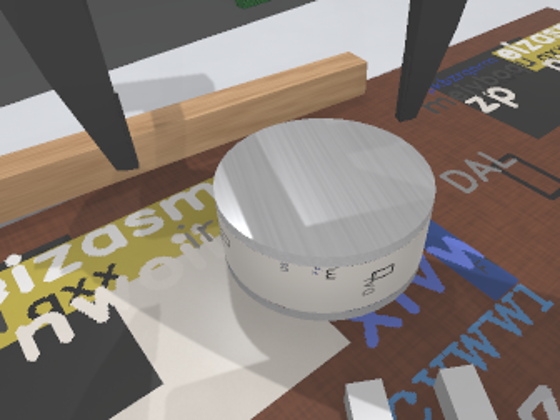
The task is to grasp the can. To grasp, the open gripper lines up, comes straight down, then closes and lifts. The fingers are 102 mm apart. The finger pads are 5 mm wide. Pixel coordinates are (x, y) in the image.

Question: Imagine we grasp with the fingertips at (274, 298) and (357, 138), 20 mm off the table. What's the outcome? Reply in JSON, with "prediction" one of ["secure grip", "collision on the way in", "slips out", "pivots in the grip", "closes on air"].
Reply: {"prediction": "secure grip"}
